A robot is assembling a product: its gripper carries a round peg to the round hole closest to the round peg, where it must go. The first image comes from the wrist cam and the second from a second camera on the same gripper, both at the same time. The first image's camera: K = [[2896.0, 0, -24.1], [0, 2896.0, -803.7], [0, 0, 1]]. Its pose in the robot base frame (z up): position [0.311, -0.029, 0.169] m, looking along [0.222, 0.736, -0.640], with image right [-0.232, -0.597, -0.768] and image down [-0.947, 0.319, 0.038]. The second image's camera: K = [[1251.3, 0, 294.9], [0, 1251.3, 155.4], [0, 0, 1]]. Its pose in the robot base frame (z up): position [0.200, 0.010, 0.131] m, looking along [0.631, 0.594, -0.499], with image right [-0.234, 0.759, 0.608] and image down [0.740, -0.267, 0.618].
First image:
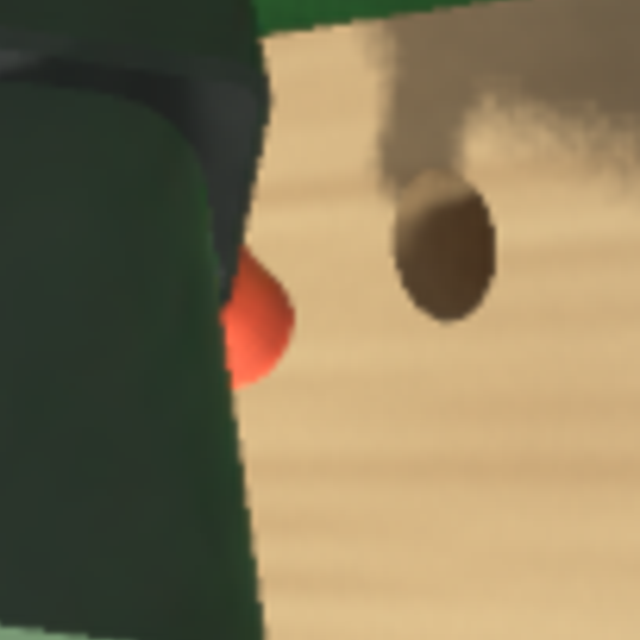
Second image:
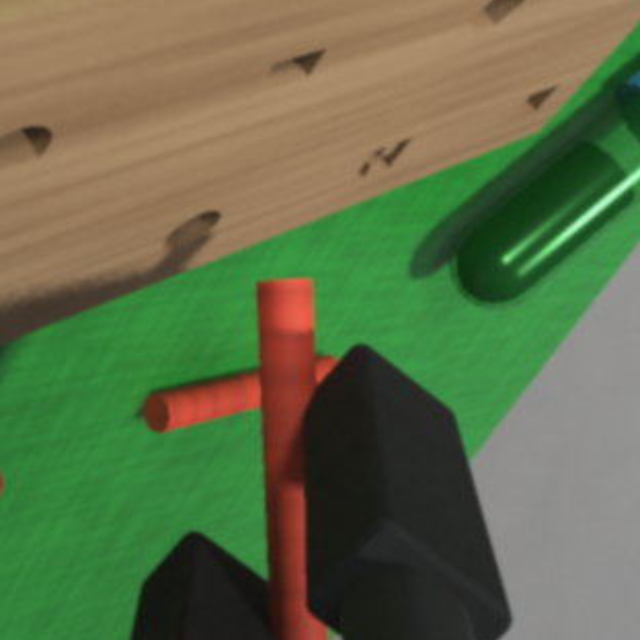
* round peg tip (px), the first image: [240, 330]
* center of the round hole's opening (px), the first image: [443, 244]
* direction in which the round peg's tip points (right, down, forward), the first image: [0.51, 0.69, 0.51]
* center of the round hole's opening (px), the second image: [191, 231]
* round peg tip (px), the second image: [283, 279]
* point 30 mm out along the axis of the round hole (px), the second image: [350, 486]
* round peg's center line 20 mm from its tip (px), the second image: [292, 484]
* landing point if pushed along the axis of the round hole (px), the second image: [233, 201]
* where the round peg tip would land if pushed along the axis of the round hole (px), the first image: [392, 327]
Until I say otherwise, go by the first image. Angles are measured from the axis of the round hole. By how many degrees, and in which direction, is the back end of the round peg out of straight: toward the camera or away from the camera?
18°, toward the camera
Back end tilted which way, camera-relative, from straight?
Toward the camera.
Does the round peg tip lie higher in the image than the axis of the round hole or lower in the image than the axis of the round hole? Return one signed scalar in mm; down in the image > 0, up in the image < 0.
4
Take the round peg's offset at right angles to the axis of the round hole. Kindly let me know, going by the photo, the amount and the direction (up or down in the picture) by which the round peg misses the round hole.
Down, 4 mm
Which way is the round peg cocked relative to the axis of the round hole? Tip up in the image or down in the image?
down
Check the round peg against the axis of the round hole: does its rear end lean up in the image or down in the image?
up
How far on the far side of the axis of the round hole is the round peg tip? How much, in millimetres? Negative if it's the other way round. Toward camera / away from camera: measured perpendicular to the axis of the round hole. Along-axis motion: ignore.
4
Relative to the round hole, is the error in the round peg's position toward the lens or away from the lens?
Away from the lens
